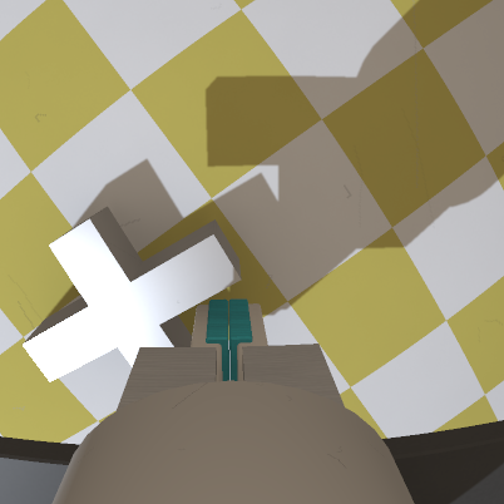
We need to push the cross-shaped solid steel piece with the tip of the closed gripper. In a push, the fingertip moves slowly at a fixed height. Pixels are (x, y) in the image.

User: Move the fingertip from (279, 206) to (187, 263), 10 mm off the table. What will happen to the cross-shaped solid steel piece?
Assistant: It slides along with almost no turn.
